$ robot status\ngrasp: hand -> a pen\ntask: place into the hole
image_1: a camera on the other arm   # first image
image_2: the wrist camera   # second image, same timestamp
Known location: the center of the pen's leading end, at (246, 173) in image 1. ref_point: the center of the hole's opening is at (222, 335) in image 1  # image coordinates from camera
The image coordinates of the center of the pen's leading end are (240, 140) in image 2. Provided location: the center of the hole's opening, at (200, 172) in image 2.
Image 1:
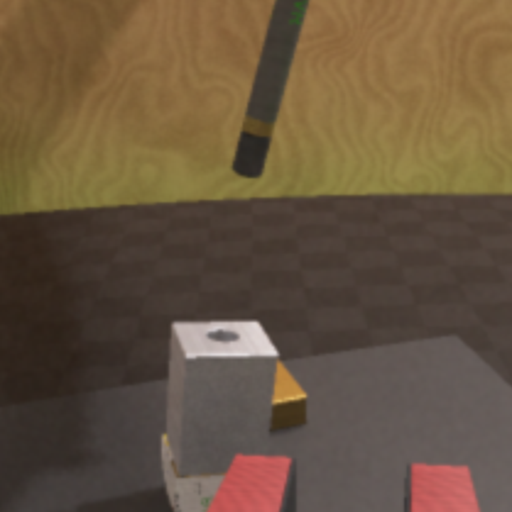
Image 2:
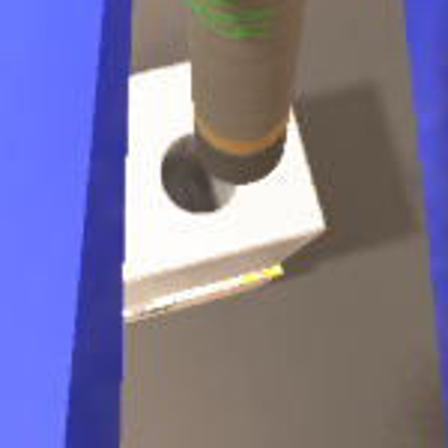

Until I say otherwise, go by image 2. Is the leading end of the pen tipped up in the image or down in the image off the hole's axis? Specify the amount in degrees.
4° down

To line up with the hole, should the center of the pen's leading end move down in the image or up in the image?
up

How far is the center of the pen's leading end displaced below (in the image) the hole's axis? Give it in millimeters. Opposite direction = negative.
6

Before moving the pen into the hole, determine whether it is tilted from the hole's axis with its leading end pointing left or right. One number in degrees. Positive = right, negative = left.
8

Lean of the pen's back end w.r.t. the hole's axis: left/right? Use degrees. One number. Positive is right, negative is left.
-8
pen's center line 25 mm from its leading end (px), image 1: (264, 102)
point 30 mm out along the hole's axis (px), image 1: (230, 253)
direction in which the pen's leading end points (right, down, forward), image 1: [-0.27, 0.82, 0.50]
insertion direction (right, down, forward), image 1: [-0.13, 0.87, 0.47]
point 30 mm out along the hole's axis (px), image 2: (229, 132)
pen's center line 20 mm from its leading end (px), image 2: (242, 90)
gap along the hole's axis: 56 mm
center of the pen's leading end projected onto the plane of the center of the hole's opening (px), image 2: (182, 214)
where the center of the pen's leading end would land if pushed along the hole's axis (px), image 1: (231, 329)
